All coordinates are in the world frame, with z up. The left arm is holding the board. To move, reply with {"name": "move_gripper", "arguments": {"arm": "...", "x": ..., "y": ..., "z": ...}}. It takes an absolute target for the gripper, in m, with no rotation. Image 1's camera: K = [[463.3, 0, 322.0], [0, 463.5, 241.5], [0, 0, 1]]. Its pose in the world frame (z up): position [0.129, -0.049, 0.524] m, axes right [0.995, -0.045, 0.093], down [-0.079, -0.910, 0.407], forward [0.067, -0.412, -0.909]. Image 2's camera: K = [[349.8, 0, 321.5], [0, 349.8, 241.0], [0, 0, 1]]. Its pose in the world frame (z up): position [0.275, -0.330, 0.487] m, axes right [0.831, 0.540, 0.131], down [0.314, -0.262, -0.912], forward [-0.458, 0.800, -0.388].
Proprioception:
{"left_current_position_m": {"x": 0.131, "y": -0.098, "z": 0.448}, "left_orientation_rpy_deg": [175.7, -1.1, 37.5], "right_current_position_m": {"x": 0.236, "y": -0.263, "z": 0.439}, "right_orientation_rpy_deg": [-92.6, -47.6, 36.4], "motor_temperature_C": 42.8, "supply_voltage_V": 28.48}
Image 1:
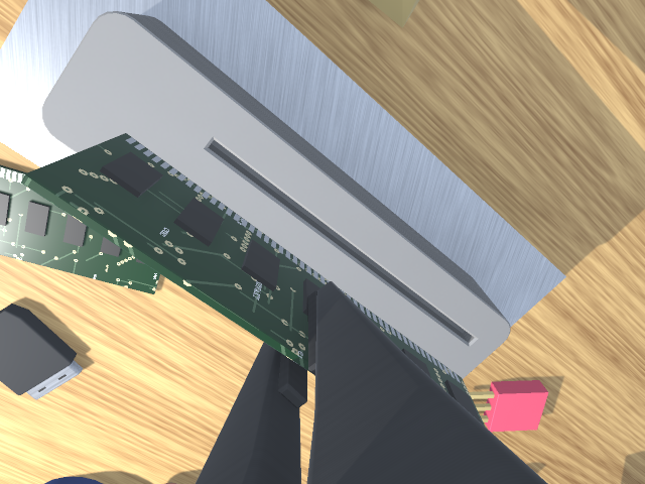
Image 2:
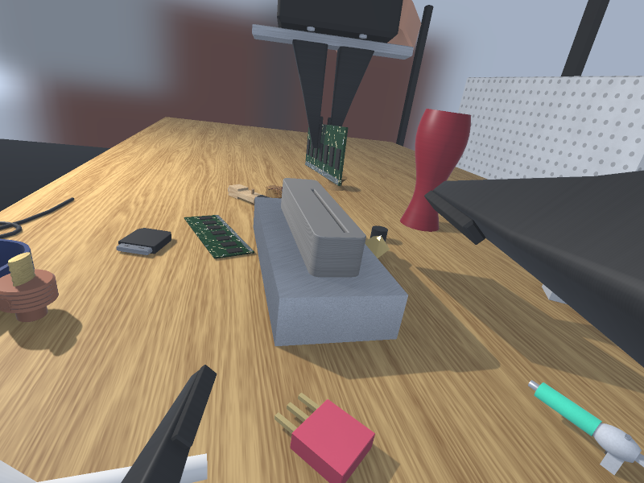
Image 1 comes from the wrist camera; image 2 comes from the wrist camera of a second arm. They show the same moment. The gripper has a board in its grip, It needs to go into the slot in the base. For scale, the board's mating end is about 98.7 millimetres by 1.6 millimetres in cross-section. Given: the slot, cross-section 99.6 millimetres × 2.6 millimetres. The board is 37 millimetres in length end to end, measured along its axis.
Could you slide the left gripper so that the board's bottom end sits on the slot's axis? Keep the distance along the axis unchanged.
{"name": "move_gripper", "arguments": {"arm": "left", "x": 0.145, "y": -0.105, "z": 0.448}}
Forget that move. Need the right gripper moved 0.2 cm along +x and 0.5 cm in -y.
{"name": "move_gripper", "arguments": {"arm": "right", "x": 0.238, "y": -0.268, "z": 0.439}}
